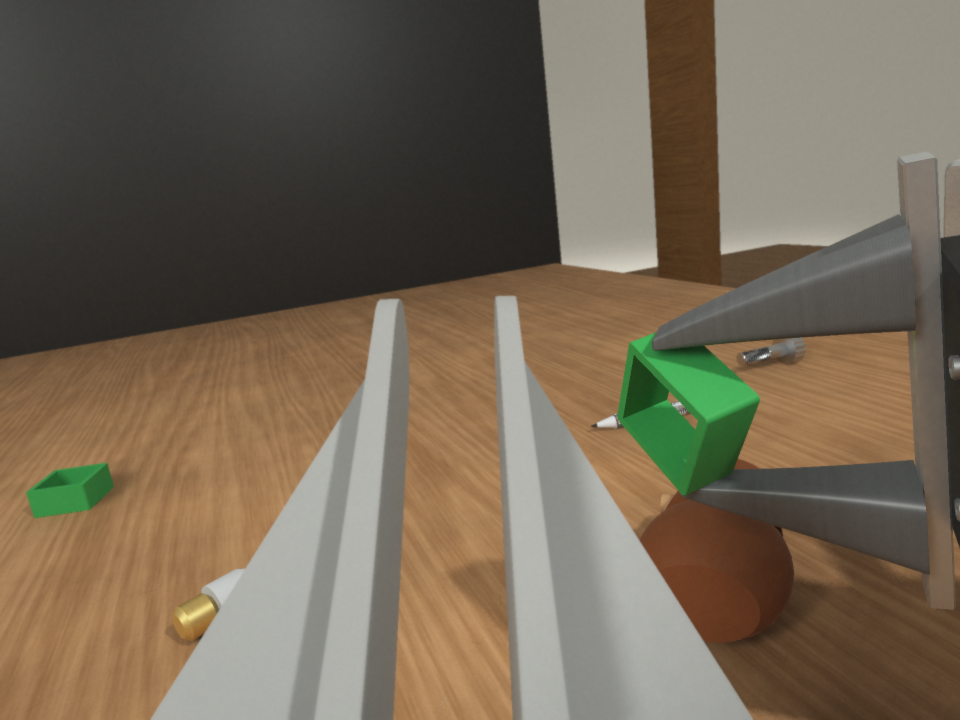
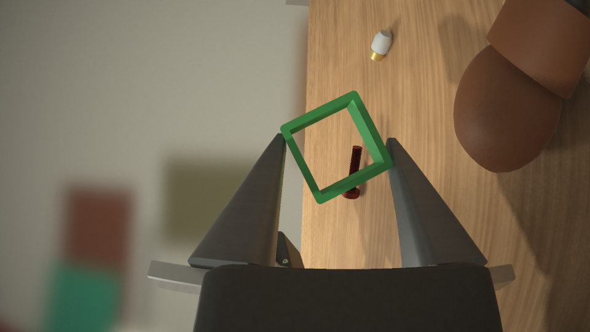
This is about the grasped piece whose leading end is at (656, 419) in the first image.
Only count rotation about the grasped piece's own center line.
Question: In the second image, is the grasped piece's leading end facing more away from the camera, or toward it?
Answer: away
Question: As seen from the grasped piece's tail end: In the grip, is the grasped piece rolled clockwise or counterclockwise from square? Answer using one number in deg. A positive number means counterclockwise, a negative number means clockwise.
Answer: +29
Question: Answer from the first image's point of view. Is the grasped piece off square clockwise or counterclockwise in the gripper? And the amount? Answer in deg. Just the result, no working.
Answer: clockwise, 29 deg
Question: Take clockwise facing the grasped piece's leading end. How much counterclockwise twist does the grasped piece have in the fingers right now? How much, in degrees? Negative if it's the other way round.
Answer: -29
